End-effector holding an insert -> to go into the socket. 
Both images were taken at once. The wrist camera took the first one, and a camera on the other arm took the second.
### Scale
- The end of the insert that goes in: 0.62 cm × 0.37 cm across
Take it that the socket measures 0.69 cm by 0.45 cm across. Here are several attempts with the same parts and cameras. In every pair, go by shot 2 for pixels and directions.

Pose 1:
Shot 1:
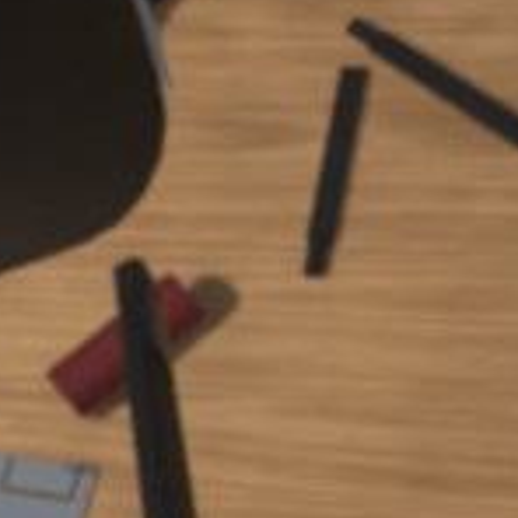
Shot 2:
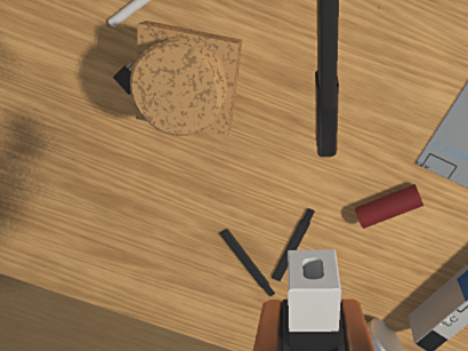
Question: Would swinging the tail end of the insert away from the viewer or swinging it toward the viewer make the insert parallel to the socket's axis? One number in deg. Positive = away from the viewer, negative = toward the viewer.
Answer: 13
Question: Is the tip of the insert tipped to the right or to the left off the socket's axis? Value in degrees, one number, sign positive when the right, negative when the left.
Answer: 1
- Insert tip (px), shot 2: [326, 146]

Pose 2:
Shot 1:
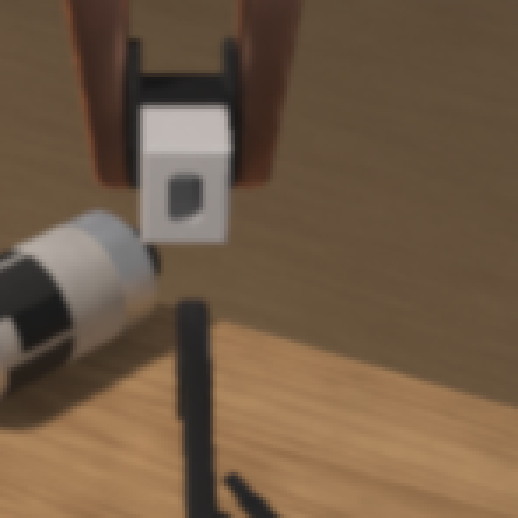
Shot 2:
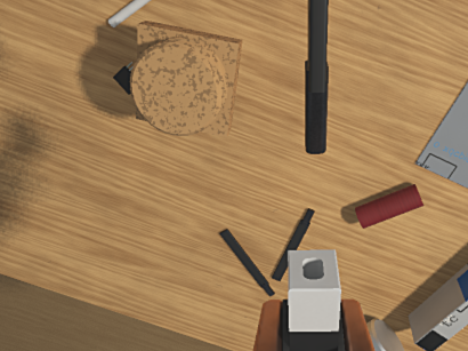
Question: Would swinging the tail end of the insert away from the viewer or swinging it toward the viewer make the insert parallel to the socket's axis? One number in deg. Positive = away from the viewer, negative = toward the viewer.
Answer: 0
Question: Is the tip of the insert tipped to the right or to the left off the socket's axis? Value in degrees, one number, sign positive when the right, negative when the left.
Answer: 0
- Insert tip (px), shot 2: [315, 146]

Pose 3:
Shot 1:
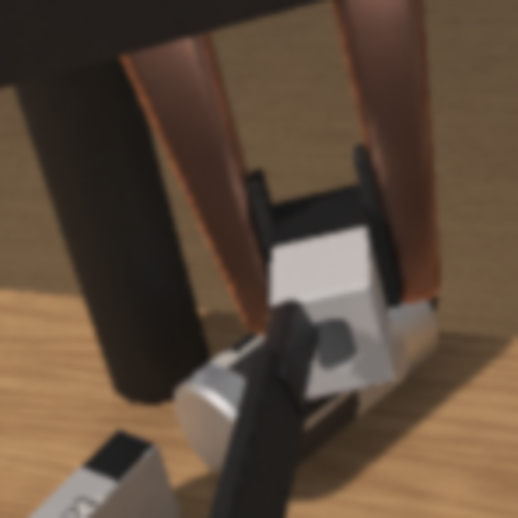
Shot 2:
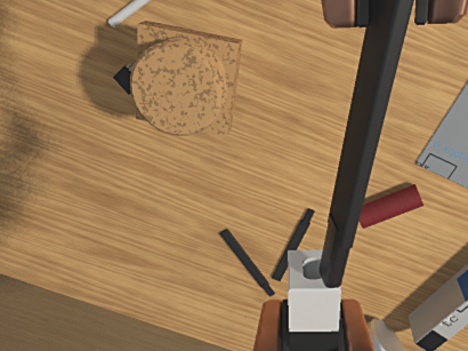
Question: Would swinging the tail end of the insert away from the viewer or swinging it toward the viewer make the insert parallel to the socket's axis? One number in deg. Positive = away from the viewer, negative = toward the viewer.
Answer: 1
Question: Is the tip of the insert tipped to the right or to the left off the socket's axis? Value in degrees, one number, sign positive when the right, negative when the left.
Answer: -7
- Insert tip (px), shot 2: [329, 277]

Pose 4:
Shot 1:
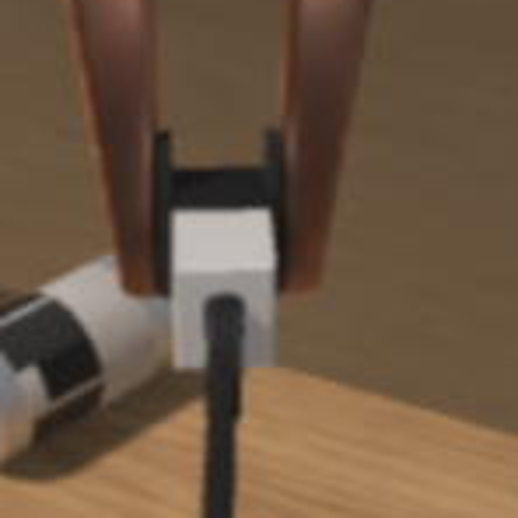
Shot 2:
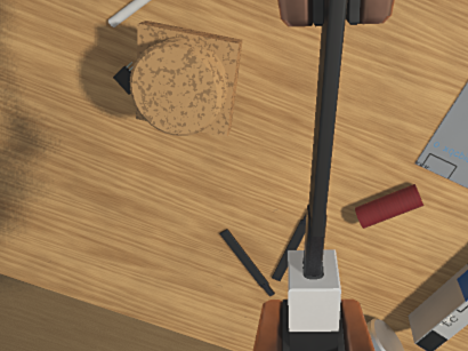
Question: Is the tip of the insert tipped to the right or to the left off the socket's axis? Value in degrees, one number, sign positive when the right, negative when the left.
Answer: -3
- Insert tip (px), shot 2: [312, 267]

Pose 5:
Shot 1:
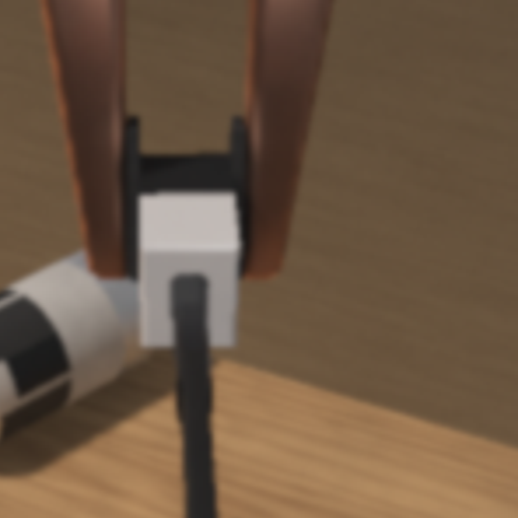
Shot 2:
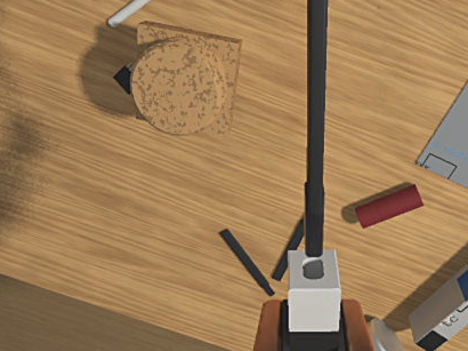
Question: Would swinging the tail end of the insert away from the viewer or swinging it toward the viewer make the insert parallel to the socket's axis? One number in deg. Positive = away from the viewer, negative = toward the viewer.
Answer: 0
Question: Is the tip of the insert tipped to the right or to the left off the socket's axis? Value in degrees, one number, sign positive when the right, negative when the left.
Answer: 0
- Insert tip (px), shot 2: [313, 248]
